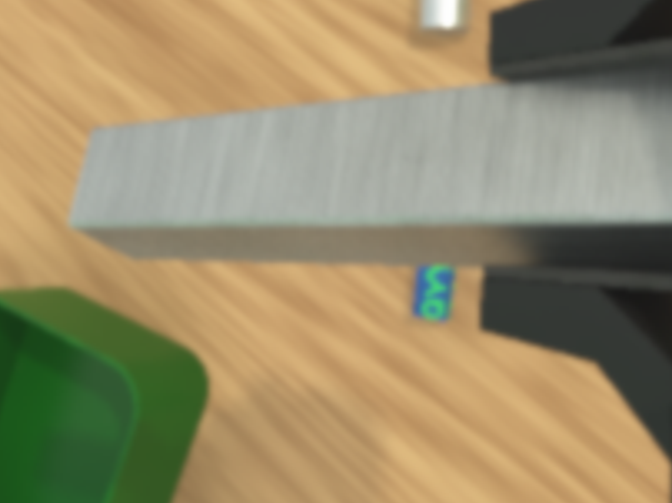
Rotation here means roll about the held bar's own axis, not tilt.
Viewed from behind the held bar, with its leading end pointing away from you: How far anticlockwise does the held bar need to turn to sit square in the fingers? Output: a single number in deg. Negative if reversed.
+19

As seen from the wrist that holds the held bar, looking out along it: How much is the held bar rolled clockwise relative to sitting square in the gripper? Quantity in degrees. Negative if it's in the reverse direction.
+19

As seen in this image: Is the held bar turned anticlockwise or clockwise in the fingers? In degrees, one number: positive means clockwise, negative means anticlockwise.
+19
